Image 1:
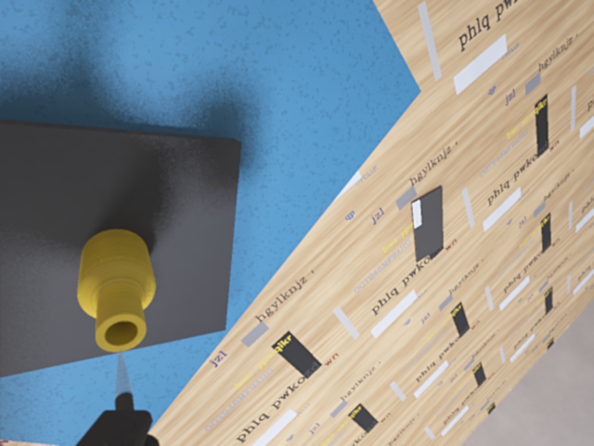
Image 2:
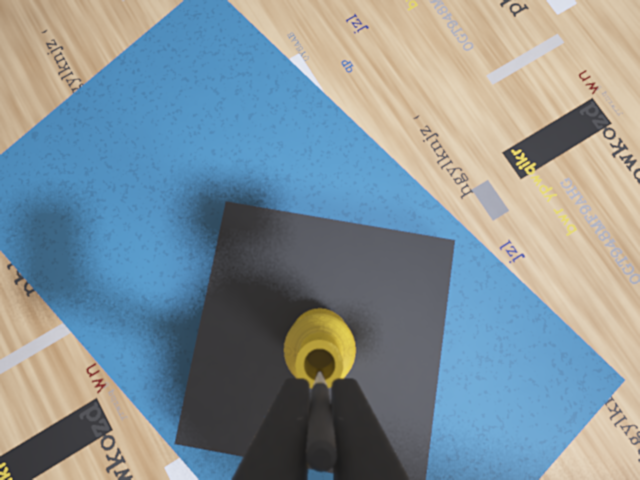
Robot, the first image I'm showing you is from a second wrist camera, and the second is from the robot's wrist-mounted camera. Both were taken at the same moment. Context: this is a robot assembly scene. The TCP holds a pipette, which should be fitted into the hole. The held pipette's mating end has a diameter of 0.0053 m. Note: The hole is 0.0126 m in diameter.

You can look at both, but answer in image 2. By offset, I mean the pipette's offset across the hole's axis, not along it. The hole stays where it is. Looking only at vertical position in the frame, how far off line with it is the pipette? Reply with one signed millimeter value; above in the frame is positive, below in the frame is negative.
-0.9 mm
